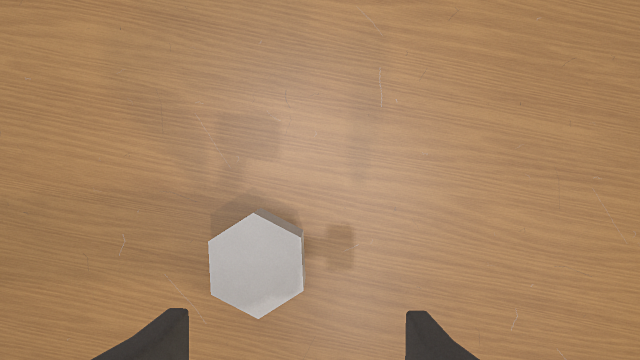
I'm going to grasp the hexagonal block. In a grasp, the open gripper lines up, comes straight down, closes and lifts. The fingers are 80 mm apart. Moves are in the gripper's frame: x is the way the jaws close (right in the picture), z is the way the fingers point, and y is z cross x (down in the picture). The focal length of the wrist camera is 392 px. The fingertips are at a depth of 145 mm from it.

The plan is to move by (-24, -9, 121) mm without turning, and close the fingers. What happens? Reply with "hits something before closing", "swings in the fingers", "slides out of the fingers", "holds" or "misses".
holds

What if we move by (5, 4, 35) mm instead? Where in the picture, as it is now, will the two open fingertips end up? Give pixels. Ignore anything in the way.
(226, 314) and (401, 316)
